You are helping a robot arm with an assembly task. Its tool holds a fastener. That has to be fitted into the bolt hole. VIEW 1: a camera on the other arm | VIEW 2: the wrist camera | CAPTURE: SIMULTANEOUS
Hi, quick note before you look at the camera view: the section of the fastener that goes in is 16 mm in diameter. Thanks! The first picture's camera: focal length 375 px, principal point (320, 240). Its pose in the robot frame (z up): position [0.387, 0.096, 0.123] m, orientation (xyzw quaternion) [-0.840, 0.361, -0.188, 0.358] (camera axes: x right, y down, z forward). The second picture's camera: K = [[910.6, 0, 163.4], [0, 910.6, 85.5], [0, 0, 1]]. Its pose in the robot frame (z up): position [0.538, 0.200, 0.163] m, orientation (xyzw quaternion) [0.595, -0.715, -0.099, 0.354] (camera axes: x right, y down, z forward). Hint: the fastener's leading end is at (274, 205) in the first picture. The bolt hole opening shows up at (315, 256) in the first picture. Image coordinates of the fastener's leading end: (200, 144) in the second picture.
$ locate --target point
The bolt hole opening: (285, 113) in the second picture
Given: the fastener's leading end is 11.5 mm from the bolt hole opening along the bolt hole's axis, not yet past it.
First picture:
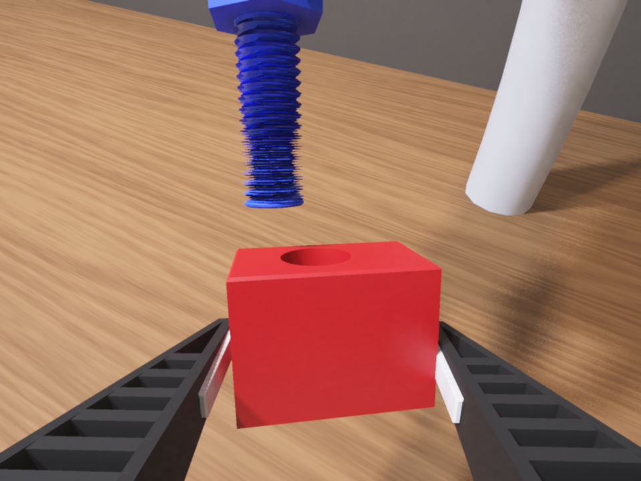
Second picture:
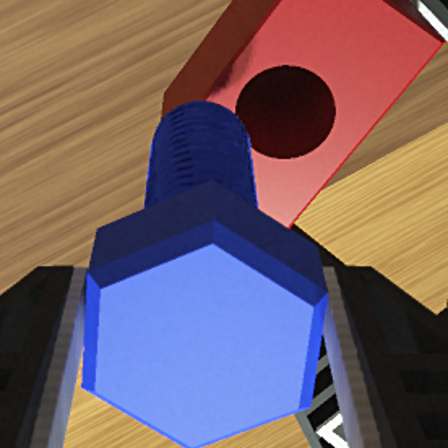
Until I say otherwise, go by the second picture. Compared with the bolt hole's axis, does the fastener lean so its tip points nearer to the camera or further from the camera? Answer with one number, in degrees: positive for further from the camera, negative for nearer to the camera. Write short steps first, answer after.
If it were straight, the fastener would be seen about 23° from end-on
It's seen about 23° from end-on
Its tail end leans 23 - 23 = 0°
Answer: 0

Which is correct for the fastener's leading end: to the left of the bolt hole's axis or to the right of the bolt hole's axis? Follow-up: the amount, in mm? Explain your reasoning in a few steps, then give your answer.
Tip at (200, 144), bolt hole at (285, 113)
Gap along the axis ≈ 11.5 mm
Pushed straight in, it lands at (200, 118)
Its miss has a component of 84.6 px to the left
Scale that way ≈ 5.82 px/mm
Offset = 84.6 / 5.82 = 14.5 mm
Answer: 14.5 mm left

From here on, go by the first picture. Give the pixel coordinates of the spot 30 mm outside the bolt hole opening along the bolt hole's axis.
(313, 128)

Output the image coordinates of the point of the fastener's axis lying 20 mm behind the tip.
(271, 125)

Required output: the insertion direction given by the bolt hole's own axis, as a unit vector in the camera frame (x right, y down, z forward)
[0.02, 0.98, 0.21]

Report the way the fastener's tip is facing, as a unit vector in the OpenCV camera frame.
[0.02, 0.98, 0.21]

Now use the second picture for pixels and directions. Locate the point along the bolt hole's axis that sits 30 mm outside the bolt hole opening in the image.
(304, 189)

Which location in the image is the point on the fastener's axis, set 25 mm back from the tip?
(201, 216)

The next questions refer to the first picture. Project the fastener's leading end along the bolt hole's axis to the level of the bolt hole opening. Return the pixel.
(276, 247)
